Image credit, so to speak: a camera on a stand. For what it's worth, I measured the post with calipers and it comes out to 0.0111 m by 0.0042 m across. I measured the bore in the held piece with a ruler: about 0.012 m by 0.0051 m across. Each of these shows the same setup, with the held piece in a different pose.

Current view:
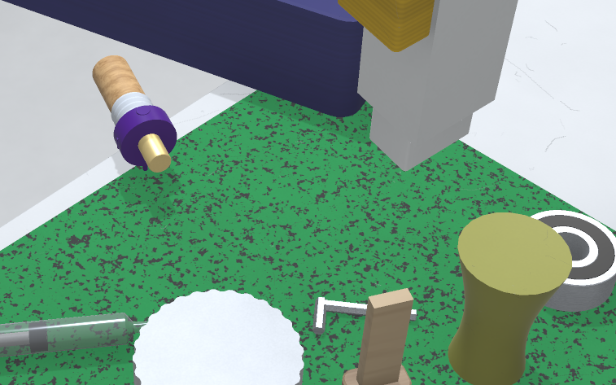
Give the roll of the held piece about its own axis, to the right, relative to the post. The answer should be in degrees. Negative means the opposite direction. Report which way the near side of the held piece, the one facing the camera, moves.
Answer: 19
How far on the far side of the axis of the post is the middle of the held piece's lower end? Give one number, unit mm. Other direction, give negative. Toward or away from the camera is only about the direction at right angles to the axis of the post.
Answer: -0.2
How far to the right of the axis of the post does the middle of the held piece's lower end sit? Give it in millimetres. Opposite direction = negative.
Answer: 0.1
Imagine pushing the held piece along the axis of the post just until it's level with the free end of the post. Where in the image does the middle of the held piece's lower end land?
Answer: (391, 298)

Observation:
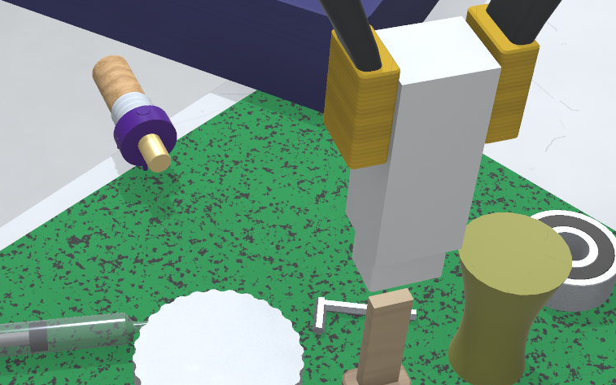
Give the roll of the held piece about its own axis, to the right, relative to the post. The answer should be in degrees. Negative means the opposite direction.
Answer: 0
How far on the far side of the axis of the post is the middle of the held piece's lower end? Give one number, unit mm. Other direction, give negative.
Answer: 0.0
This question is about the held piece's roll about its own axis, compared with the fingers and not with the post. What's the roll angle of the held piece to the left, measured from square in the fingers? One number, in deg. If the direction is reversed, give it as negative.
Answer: 0
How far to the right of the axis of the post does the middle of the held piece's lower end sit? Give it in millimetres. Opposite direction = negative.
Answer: 0.0
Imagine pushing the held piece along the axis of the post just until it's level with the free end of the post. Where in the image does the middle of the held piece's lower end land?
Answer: (391, 298)

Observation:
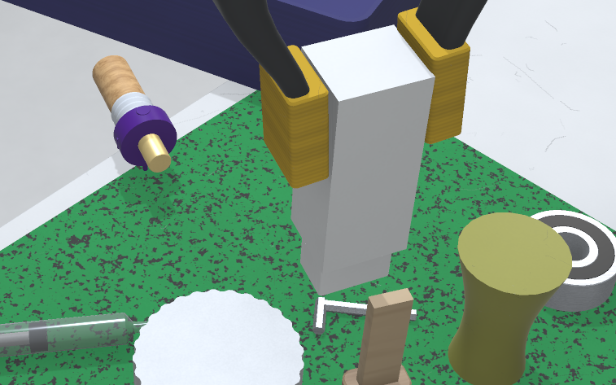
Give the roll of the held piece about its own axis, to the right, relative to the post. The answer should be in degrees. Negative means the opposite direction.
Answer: 4
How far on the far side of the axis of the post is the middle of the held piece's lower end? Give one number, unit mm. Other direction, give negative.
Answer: 0.3
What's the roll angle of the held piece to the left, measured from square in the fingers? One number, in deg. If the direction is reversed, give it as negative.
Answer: 0
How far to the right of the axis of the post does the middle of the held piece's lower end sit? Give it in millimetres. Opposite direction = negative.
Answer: -13.0
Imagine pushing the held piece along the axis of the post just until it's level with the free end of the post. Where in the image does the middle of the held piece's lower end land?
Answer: (341, 289)

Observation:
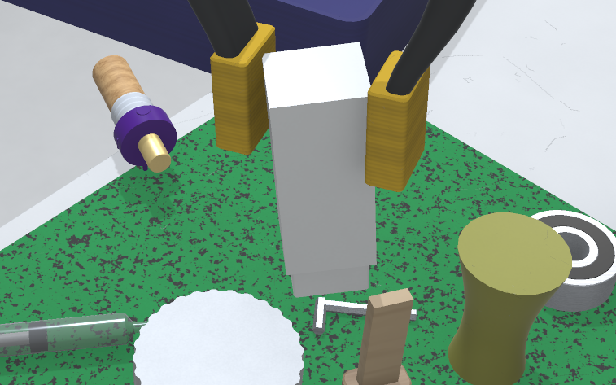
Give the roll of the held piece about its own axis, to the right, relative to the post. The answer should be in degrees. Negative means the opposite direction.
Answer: -13
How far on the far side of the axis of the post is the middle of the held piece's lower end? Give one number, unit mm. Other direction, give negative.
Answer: 3.3
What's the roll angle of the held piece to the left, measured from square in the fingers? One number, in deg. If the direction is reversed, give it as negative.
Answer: -28
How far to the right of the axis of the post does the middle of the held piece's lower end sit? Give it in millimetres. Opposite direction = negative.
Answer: -16.9
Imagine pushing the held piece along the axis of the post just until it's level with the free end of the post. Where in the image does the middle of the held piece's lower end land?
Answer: (328, 279)

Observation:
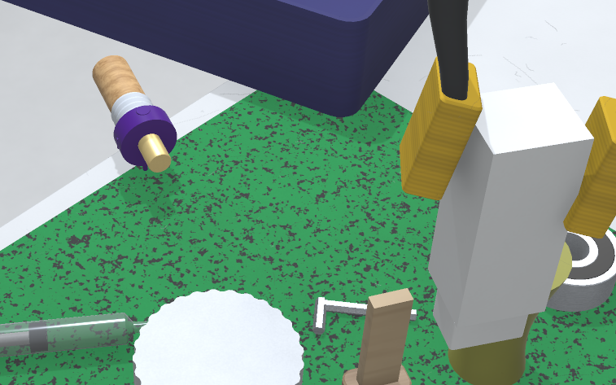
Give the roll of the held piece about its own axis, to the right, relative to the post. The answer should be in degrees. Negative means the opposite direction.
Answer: -3
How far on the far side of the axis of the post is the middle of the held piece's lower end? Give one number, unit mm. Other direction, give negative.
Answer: -3.8
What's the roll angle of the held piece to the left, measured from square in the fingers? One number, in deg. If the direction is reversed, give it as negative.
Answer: -19
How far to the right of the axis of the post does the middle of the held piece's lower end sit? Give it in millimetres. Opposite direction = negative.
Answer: 22.6
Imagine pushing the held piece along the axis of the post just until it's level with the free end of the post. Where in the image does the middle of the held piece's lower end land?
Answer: (476, 329)

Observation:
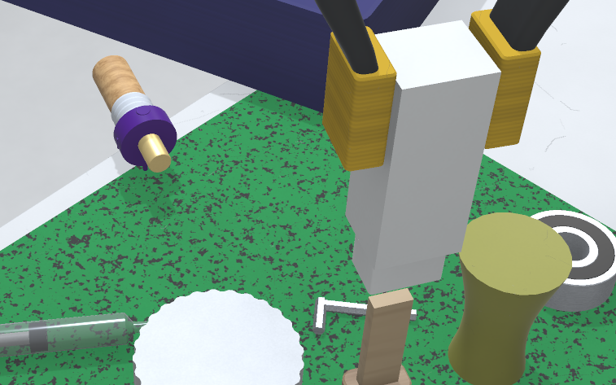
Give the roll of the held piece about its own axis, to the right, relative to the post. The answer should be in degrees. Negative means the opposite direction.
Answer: 0
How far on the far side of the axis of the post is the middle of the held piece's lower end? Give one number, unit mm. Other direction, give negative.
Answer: -0.1
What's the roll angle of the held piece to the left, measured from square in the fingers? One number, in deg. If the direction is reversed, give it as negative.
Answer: -2
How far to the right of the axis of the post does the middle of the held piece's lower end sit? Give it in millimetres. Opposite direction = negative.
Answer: 0.1
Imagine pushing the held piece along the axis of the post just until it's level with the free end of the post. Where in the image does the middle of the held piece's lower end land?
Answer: (391, 298)
